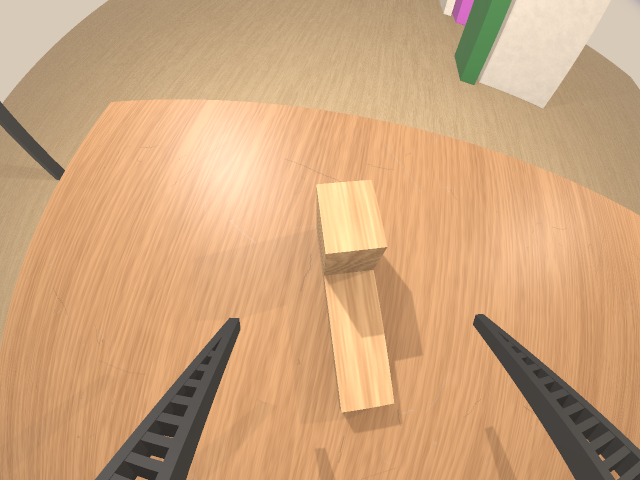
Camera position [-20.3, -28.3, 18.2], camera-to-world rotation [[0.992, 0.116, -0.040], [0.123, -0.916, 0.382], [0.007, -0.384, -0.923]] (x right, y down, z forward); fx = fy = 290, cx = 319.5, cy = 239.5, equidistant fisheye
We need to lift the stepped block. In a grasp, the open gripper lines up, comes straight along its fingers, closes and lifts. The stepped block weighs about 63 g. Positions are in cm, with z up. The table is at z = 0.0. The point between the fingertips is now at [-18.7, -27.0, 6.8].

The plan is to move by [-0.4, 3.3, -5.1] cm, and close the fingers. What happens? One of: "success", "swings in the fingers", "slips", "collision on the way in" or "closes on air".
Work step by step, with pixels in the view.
Open fingertips: [266, 276] and [427, 277]
Their height above the table: 1.7 cm
Way in: clear.
The fingers overlap it by 0.2 cm from their tips.
Width at the pads: 3.0 cm
Once gripped, the pads press on it about 10° from head-on.
Weight: about 63 g
Center of mass: [350, 277]
The pads can hold that.
Answer: success

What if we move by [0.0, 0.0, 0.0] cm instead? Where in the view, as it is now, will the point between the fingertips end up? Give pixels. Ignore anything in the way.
[364, 326]

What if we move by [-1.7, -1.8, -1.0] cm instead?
[315, 367]

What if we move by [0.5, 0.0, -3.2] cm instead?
[363, 333]

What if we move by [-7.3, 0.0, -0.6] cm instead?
[193, 302]

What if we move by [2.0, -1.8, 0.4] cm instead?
[411, 375]

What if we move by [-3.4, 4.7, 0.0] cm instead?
[294, 210]

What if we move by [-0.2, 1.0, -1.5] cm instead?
[356, 306]

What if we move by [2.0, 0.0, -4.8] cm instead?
[386, 337]
